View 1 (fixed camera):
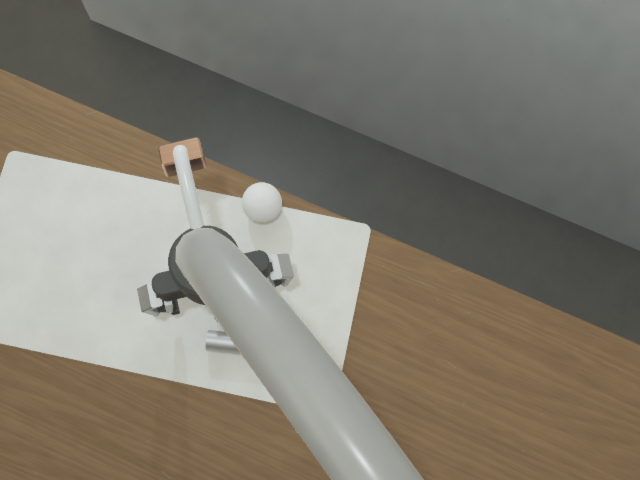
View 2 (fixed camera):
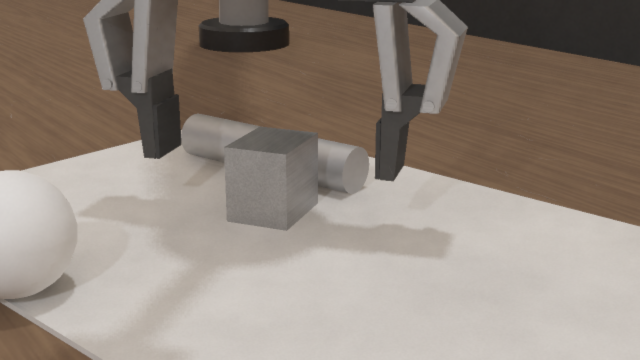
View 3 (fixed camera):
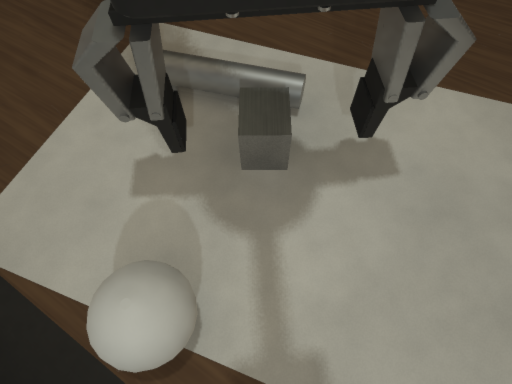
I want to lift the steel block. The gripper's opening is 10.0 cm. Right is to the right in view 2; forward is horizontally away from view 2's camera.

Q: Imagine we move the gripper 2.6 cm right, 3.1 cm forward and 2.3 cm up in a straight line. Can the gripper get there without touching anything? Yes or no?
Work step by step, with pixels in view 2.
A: Path of the gripper's tip: (272, 161) to (329, 94)
Height above the table: 2.8 cm to 5.2 cm
Nothing is in the way.
Answer: Yes
